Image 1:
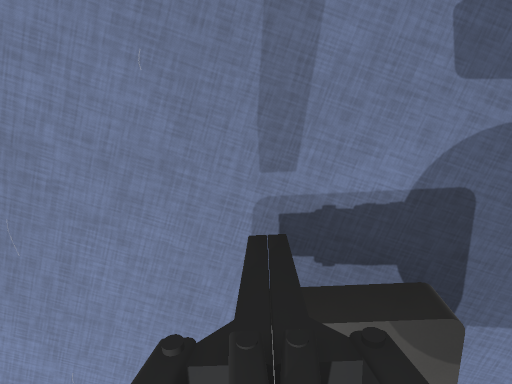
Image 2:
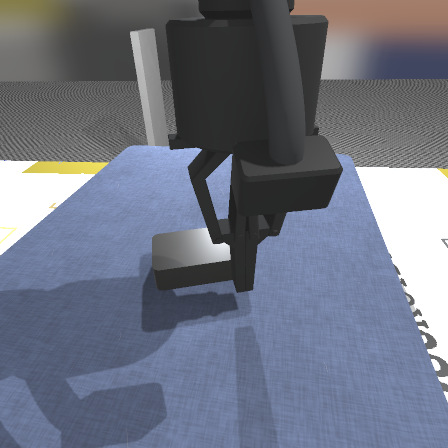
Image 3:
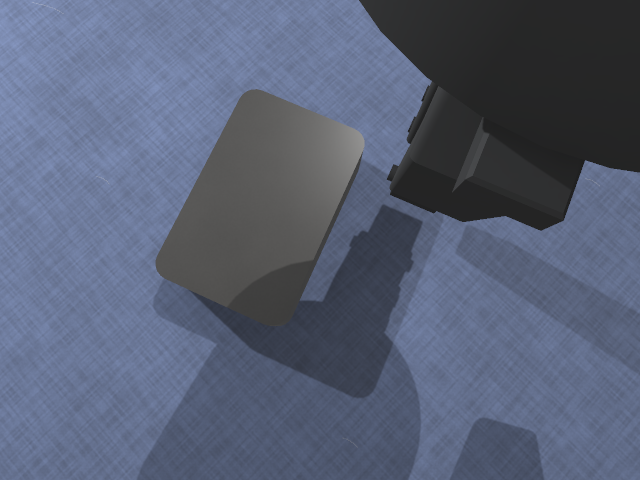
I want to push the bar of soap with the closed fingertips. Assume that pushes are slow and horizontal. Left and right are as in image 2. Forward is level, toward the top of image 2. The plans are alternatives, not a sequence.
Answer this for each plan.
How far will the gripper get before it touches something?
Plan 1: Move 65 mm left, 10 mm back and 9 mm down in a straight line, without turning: All the way
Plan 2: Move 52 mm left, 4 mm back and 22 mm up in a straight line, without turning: All the way
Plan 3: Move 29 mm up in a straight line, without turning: All the way
